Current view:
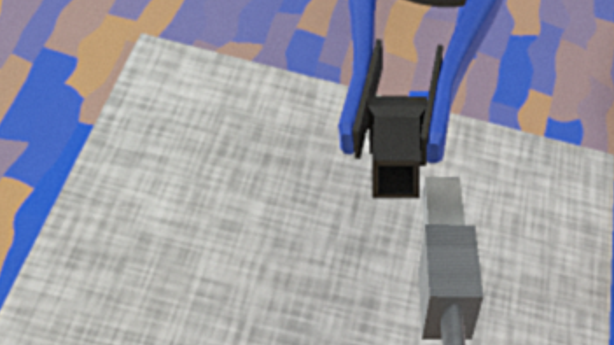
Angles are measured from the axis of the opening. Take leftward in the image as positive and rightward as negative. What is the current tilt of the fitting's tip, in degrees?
2.1°
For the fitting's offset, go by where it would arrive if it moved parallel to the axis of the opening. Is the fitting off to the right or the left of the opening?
It's off to the right.
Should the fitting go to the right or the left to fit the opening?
It should go to the left.
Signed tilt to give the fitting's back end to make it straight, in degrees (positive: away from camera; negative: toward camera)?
-11.1°
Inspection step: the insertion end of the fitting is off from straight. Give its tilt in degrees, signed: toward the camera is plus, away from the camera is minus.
11.1°
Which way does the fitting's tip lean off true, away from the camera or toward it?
Toward
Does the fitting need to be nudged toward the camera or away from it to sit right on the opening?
Toward it
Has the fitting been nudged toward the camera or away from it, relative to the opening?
Away from it
